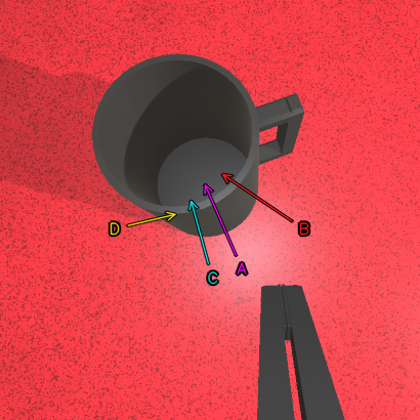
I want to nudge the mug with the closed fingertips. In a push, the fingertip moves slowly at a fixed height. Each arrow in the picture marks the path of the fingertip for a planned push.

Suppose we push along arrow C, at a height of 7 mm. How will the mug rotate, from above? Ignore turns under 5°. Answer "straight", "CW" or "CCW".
CW
